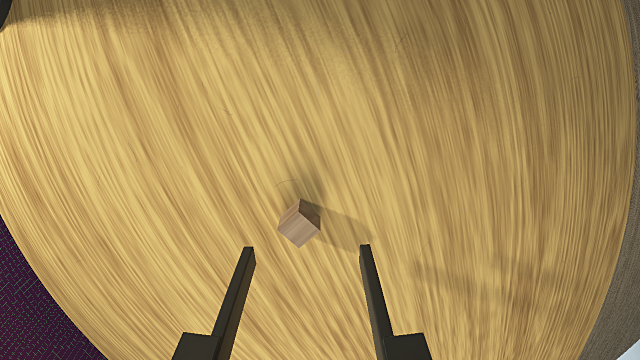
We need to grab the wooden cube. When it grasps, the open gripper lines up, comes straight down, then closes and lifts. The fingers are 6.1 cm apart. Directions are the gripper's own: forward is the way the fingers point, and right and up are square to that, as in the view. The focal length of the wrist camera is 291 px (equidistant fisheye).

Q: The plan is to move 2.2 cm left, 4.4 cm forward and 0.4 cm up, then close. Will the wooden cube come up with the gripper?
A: No
